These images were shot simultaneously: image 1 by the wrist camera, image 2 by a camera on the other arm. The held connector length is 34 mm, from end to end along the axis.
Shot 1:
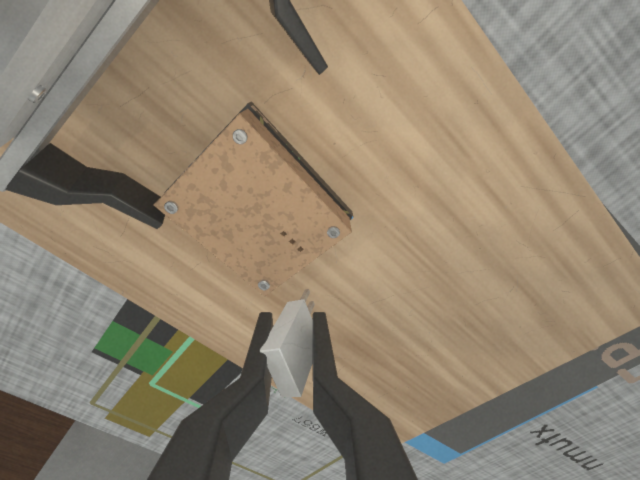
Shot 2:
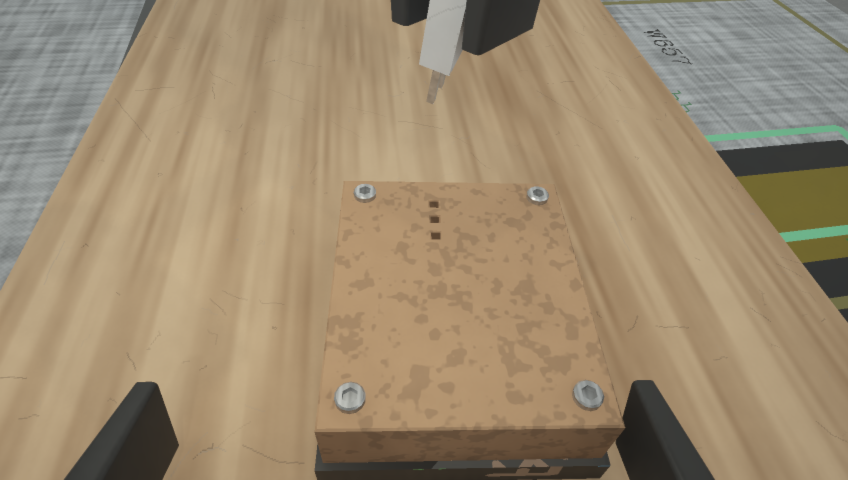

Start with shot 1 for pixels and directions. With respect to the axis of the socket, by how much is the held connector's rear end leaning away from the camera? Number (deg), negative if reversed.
-5
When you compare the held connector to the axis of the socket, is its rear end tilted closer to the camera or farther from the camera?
Closer
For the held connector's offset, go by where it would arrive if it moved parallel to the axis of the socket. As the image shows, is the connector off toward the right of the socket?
Yes
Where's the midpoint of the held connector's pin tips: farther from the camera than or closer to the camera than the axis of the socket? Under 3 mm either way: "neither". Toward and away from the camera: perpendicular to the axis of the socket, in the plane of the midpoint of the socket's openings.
Farther
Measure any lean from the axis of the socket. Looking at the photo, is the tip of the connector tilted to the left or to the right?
To the right.
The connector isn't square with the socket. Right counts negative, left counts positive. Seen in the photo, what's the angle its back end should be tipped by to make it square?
-14°
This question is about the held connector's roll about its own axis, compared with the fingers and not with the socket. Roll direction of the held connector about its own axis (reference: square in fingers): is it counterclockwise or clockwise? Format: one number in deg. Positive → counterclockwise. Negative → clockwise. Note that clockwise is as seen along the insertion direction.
20
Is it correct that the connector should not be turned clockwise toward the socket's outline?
Yes
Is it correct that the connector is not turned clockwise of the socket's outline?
No
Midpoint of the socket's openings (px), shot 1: (292, 241)
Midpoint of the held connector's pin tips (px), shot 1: (312, 302)
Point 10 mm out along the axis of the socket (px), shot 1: (289, 254)
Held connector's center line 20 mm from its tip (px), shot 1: (295, 340)
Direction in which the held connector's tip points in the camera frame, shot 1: [0.25, -0.35, 0.90]
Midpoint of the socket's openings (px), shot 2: (435, 218)
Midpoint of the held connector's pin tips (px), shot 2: (439, 84)
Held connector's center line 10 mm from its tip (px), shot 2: (447, 47)
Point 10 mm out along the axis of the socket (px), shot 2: (437, 186)
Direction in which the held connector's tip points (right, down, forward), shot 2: [-0.15, 0.48, 0.86]
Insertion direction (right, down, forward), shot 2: [-0.05, 0.68, 0.74]
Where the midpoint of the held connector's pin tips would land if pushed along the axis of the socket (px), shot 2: (432, 179)
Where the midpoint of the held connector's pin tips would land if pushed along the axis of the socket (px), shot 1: (313, 262)
